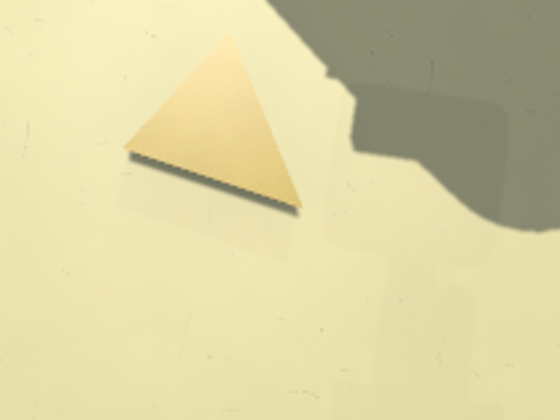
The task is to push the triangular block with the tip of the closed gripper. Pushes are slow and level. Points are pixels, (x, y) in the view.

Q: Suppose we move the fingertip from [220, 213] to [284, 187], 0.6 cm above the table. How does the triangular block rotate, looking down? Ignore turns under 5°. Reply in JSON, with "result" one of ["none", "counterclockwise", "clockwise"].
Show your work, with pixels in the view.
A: In the view, it goes mostly right.
The center of mass is at [218, 130].
The push's line passes below the center of mass.
Pushing right, below the center of mass, turns it counterclockwise.
Answer: {"result": "counterclockwise"}
